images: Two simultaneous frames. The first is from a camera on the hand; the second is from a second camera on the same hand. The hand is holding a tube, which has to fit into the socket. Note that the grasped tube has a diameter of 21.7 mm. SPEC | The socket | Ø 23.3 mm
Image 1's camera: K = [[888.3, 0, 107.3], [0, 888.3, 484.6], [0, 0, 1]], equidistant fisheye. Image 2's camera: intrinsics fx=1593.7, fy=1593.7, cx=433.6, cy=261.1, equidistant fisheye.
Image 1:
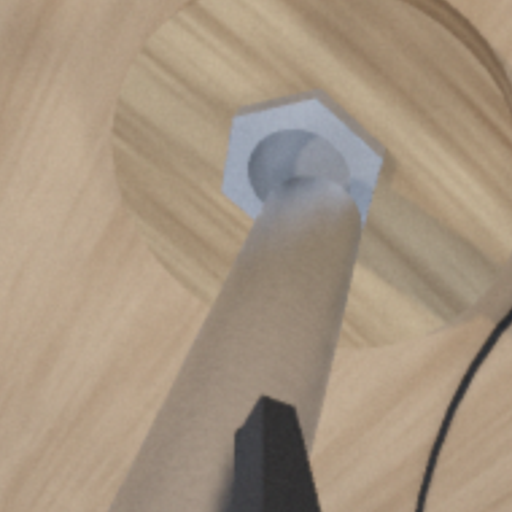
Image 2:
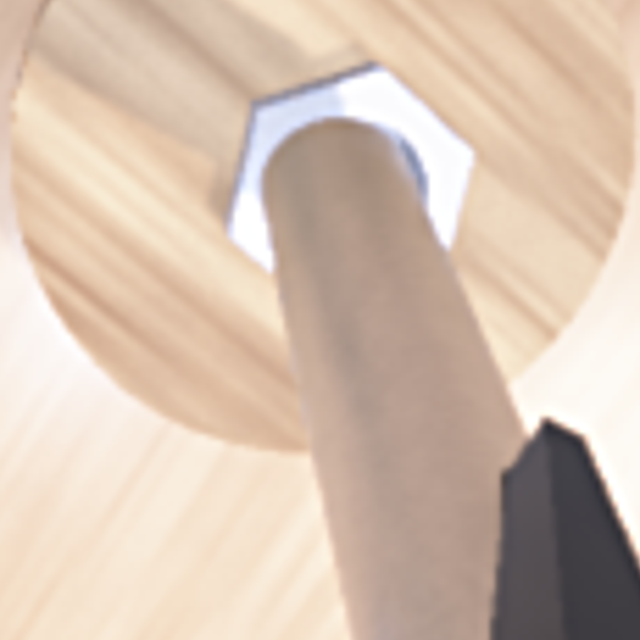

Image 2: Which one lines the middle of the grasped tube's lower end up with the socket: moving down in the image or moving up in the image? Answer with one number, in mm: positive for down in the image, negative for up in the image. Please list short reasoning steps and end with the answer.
Leading end at [335, 189], socket at [353, 194]
Gap along the axis ≈ 13.4 mm
Pushed straight in, it lands at [318, 168]
Its miss has a component of 28.1 px up in the image
Scale that way ≈ 6.53 px/mm
Offset = 28.1 / 6.53 = 4.3 mm
Final answer: 4.3
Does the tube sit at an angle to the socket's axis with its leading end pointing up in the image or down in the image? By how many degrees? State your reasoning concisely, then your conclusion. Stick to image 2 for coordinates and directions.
Leading end at [335, 189]
50 mm back along its center line: [390, 360]
If it were straight, that would be at [418, 297]
The difference has a component of 62.6 px down in the image
At about 8.49 px/mm, that's 62.6 / 8.49 = 7.4 mm
Its tail end leans asin(7.4 / 50) = 9° that way, so its leading end points up in the image
Final answer: 9° up
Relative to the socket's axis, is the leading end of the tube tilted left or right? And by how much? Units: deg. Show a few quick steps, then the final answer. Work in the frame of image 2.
Leading end at [335, 189]
50 mm back along its center line: [390, 360]
If it were straight, that would be at [418, 297]
The difference has a component of 27.5 px left
At about 8.79 px/mm, that's 27.5 / 8.79 = 3.1 mm
Its tail end leans asin(3.1 / 50) = 4° that way, so its leading end points right
Final answer: 4° right
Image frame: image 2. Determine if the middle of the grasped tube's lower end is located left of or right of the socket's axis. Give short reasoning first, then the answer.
Leading end at [335, 189], socket at [353, 194]
Gap along the axis ≈ 13.4 mm
Pushed straight in, it lands at [318, 168]
Its miss has a component of 33.8 px left
Scale that way ≈ 6.62 px/mm
Offset = 33.8 / 6.62 = 5.1 mm
Final answer: Left
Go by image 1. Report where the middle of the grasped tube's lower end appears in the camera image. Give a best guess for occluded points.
[311, 224]
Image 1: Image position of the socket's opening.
[298, 176]
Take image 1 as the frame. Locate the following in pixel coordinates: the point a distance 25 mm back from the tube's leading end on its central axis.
[293, 273]
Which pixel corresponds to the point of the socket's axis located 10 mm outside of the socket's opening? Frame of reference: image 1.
[289, 197]
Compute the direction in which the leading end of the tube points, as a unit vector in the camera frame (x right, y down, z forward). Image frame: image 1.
[0.32, -0.61, 0.72]
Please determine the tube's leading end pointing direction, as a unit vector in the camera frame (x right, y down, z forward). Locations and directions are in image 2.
[-0.18, -0.42, 0.89]
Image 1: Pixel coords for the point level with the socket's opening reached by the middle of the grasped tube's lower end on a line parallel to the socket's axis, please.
[322, 194]
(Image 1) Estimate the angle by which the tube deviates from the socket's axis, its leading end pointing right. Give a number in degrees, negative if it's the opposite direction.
0
